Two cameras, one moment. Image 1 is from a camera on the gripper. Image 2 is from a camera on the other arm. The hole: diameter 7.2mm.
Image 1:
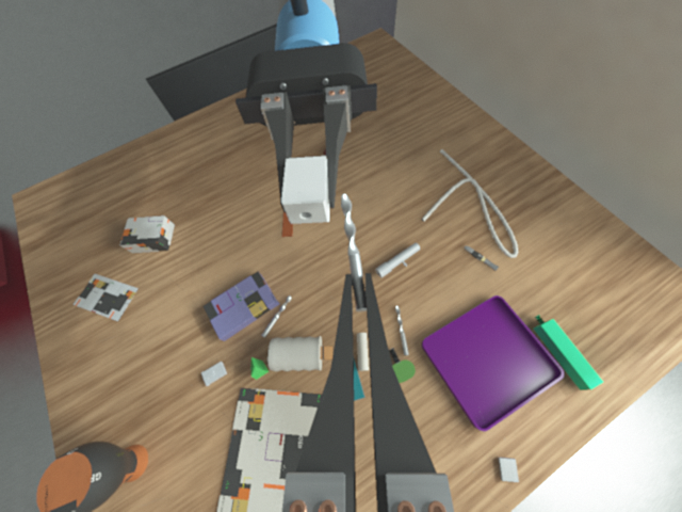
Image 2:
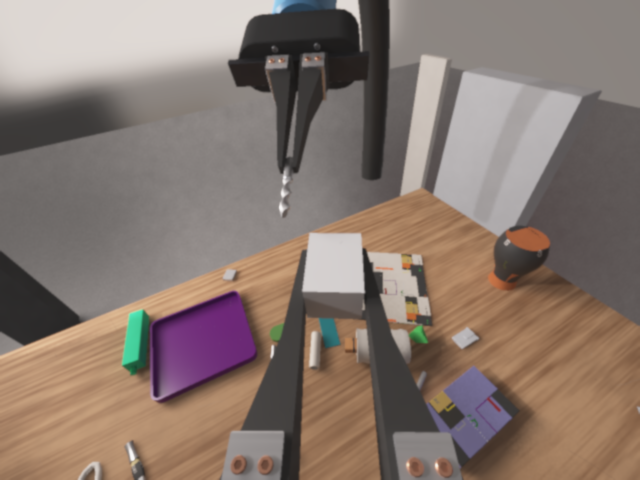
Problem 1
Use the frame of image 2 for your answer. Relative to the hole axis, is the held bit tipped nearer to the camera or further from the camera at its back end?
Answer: Further

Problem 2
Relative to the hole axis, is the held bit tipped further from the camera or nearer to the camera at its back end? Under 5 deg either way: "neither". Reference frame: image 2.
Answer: Further

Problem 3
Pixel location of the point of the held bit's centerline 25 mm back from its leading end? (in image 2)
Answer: (287, 190)

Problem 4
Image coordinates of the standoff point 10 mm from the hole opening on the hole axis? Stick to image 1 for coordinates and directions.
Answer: (305, 228)

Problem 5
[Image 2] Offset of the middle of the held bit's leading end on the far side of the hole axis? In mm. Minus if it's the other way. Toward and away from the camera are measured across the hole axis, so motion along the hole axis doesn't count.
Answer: -19.0

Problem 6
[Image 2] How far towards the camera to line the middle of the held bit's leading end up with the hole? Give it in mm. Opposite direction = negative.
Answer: -19.0

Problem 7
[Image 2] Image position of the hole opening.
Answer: (336, 249)

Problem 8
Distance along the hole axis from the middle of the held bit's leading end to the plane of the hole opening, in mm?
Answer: 4.8 mm

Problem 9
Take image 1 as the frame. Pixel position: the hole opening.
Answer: (306, 215)

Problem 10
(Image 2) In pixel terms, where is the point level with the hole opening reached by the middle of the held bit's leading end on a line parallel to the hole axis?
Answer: (283, 219)

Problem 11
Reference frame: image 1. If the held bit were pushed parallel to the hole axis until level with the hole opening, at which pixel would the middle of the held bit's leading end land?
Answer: (345, 190)

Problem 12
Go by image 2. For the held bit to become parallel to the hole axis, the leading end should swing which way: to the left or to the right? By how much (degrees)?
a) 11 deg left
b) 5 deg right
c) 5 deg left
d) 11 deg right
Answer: c

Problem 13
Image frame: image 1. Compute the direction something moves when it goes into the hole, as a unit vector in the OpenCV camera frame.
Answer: [-0.01, -0.89, 0.46]

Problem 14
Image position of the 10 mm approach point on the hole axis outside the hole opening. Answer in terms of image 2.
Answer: (337, 237)

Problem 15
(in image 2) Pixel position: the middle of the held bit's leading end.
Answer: (284, 213)

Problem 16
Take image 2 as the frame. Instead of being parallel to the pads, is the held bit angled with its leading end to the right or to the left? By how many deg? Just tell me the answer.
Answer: Right, 6 deg

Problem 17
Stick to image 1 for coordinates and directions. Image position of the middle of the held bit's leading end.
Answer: (345, 196)

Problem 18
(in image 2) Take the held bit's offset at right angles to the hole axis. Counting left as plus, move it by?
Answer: -31.5 mm
